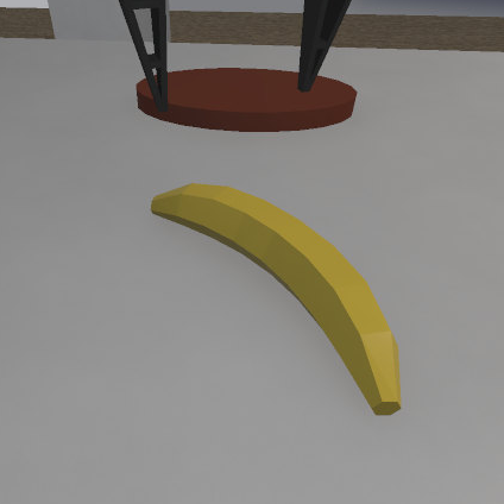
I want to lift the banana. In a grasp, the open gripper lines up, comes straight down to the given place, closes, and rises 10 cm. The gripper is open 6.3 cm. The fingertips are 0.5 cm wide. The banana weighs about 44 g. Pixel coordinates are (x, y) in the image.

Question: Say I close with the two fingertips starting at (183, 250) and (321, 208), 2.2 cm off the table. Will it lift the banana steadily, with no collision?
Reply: No.
